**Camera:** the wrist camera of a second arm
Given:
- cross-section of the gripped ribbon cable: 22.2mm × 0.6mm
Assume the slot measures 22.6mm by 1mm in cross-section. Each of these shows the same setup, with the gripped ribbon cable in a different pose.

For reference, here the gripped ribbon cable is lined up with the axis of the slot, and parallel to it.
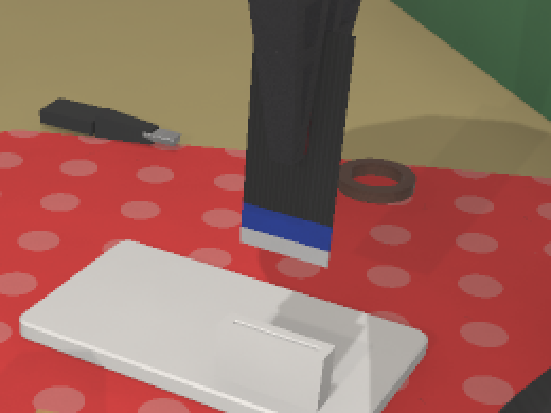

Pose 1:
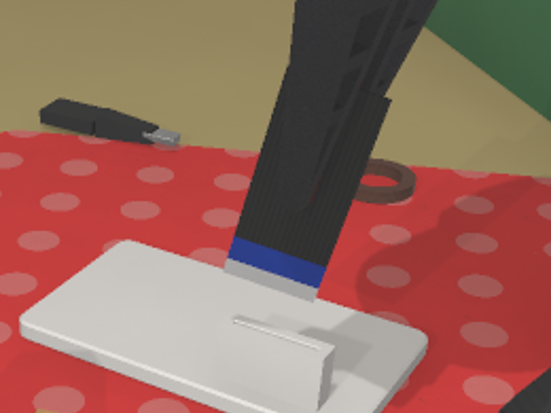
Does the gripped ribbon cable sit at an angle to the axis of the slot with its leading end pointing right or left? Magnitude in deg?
Left, 12.1°
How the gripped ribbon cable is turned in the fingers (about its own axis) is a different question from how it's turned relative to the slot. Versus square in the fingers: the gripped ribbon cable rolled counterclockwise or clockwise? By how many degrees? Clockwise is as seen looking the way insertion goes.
Counterclockwise, 21.2°
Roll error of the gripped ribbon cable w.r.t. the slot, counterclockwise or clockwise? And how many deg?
Counterclockwise, 16.8°
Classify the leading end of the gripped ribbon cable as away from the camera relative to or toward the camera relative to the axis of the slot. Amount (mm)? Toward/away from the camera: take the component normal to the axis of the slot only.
Toward, 2.1 mm
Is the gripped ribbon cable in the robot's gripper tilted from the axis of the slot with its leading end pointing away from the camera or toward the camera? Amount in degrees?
Away, 4.0°
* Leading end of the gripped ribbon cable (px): [268, 286]
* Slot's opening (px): [275, 335]

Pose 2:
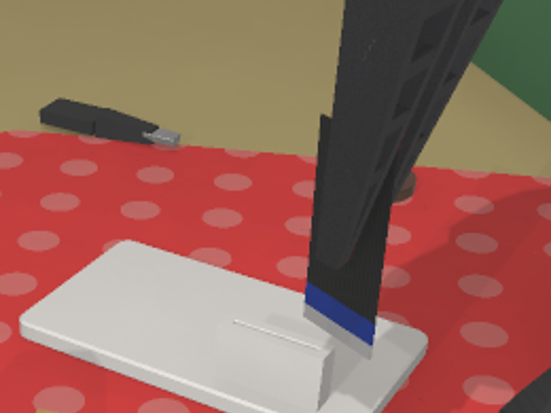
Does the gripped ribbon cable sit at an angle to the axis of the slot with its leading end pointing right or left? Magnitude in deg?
Right, 1.2°
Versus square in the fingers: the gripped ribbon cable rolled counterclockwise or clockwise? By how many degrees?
Clockwise, 19.0°
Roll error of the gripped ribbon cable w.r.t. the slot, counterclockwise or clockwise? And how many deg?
Clockwise, 21.6°
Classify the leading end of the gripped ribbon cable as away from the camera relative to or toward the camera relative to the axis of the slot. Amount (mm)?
Toward, 4.7 mm
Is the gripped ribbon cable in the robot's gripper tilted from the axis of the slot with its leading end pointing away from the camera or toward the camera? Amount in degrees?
Away, 3.1°
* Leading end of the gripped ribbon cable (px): [336, 337]
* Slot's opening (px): [275, 335]

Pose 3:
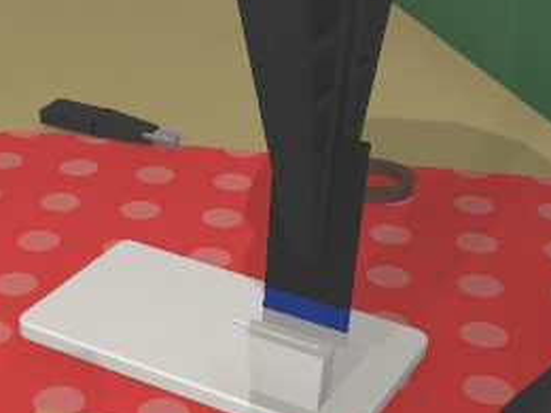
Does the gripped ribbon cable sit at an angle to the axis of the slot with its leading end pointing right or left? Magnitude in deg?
Right, 0.8°
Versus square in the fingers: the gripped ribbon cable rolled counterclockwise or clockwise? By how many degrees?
0.0°
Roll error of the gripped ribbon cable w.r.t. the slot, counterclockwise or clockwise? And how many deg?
0.0°
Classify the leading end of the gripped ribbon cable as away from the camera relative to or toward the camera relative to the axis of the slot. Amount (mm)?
Away, 1.5 mm
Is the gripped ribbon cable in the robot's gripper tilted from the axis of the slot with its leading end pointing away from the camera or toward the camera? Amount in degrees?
Away, 1.5°
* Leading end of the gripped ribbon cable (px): [303, 333]
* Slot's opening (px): [275, 335]

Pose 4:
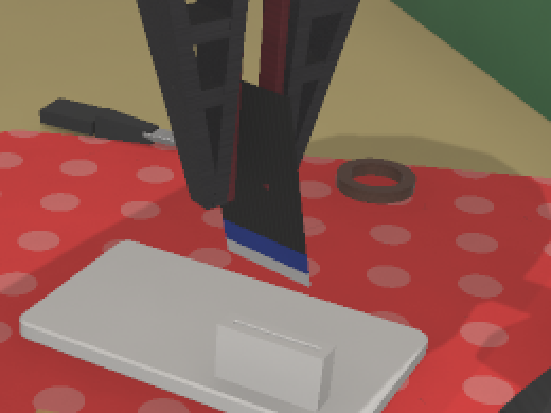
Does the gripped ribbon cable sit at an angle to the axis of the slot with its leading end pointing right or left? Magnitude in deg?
Right, 8.7°
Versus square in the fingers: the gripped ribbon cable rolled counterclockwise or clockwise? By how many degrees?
Counterclockwise, 16.5°
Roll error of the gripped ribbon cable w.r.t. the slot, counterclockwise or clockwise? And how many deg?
Clockwise, 8.9°
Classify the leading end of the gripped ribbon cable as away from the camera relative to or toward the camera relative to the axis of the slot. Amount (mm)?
Toward, 7.2 mm
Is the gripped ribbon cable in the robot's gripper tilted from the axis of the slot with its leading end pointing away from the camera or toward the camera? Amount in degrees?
Away, 18.8°
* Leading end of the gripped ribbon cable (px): [268, 267]
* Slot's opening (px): [275, 335]

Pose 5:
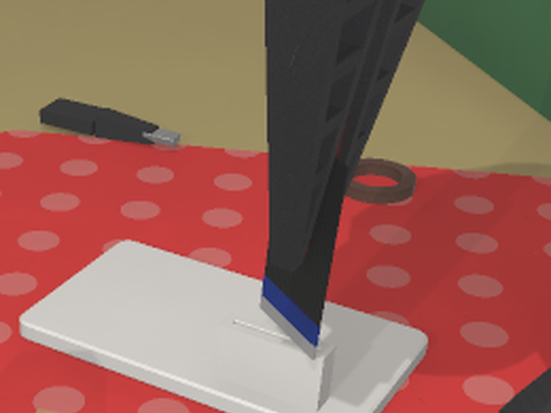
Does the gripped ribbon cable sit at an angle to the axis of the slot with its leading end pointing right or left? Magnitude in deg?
Left, 2.3°
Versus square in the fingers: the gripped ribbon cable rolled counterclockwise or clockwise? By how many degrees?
Clockwise, 27.6°
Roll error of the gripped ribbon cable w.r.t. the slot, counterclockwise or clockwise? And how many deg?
Clockwise, 27.9°
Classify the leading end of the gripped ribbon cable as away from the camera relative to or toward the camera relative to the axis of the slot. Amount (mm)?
Toward, 1.0 mm
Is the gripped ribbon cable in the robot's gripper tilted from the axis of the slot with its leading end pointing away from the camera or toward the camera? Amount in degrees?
Away, 7.3°
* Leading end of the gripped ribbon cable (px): [286, 332]
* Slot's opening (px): [275, 335]

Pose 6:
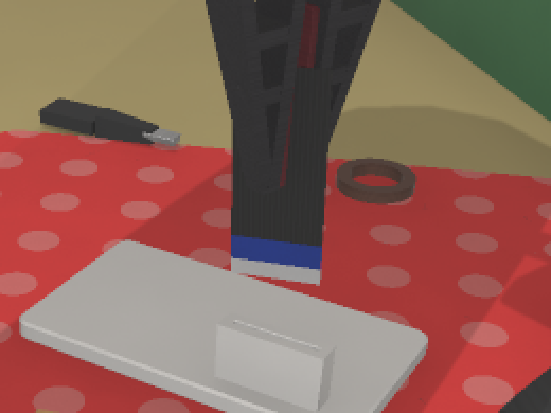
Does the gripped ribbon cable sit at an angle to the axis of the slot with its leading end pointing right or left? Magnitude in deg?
Right, 2.9°
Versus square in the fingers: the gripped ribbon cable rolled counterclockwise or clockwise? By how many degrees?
Counterclockwise, 31.6°
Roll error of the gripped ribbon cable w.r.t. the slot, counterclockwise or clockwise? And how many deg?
Counterclockwise, 11.5°
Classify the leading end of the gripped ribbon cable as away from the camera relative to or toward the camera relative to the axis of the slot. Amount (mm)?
Away, 10.2 mm
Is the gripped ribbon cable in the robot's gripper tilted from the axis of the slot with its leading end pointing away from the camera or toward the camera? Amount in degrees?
Toward, 1.3°
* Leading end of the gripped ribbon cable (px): [275, 277]
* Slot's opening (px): [275, 335]

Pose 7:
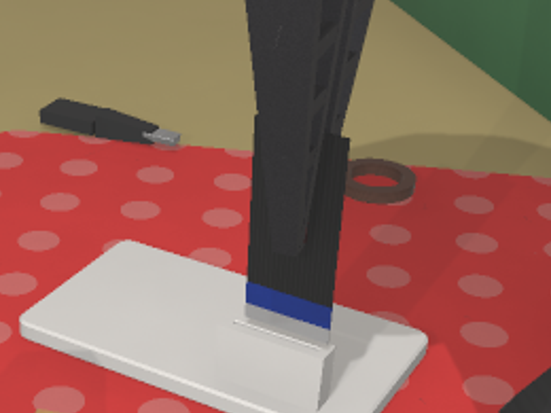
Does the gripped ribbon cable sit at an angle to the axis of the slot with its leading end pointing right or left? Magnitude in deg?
Right, 1.1°
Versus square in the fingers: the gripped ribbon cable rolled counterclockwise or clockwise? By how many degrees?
Clockwise, 8.1°
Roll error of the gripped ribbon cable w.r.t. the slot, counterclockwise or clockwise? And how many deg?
Clockwise, 0.7°
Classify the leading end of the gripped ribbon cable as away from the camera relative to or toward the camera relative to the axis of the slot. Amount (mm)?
Toward, 0.7 mm
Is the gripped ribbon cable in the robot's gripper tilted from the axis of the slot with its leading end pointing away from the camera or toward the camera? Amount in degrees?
Away, 2.5°
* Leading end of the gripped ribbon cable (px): [286, 329]
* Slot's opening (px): [275, 335]
